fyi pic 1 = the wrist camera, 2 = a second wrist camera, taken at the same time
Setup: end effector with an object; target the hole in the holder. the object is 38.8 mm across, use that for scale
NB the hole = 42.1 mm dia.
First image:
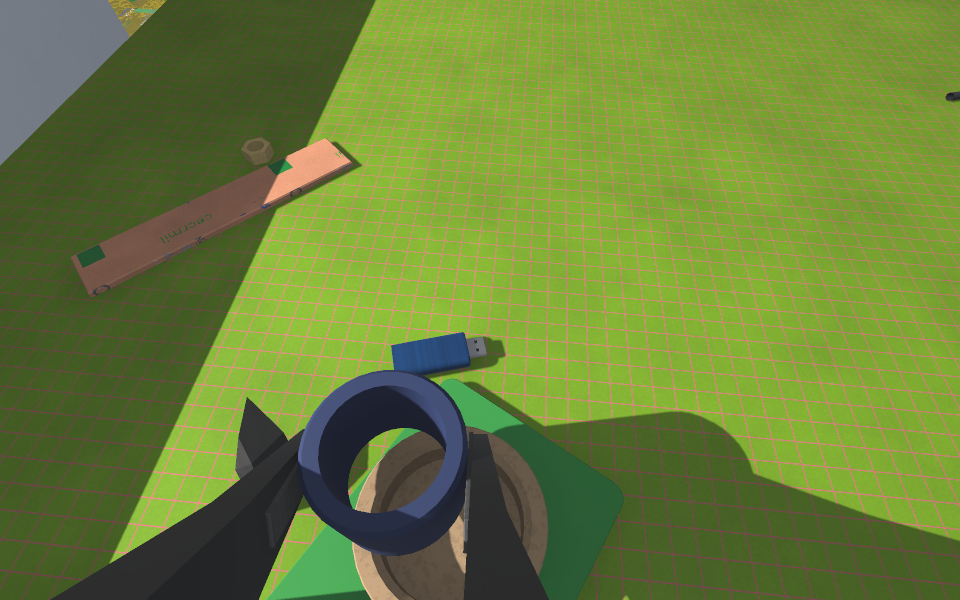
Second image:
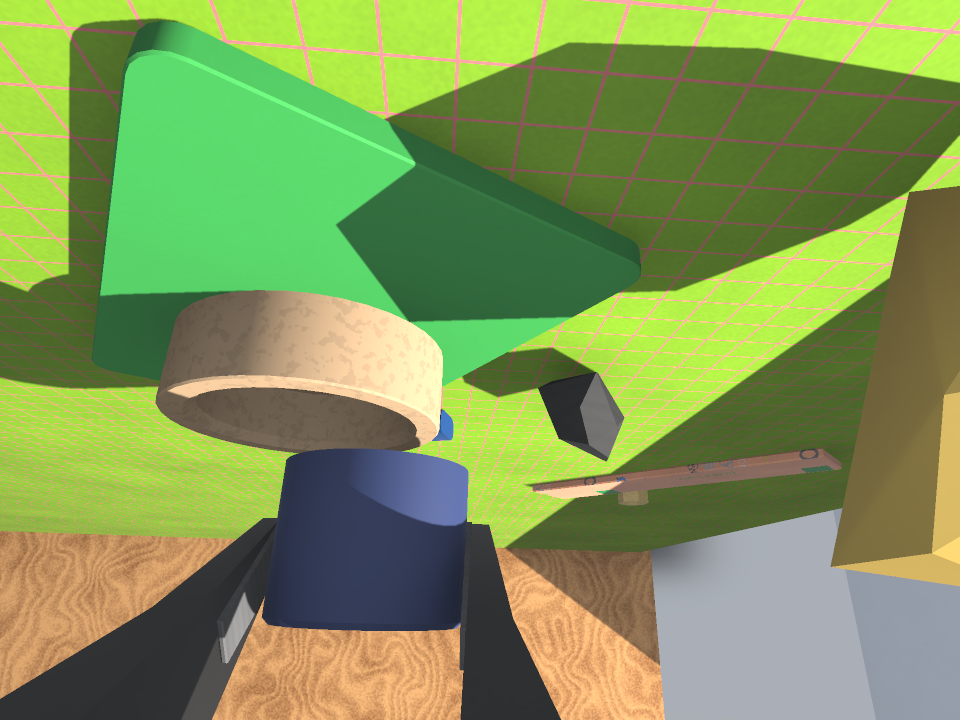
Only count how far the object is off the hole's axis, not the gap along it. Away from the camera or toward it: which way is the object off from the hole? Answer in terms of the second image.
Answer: away
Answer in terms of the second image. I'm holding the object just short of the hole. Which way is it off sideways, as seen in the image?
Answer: Right.
